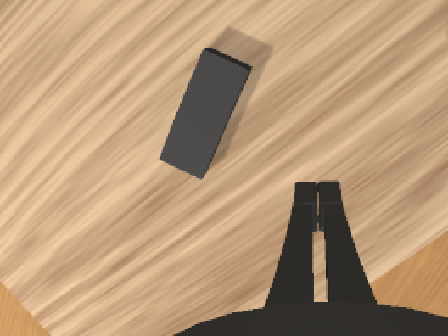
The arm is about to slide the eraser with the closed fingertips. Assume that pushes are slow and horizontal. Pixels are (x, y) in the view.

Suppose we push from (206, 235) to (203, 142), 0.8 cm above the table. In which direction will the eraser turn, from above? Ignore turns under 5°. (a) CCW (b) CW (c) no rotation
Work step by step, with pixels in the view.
In the view, it goes mostly up.
The center of mass is at (204, 113).
The push's line passes through the center of mass.
Pushing up, through the center of mass, slides it with almost no turn.
Answer: c
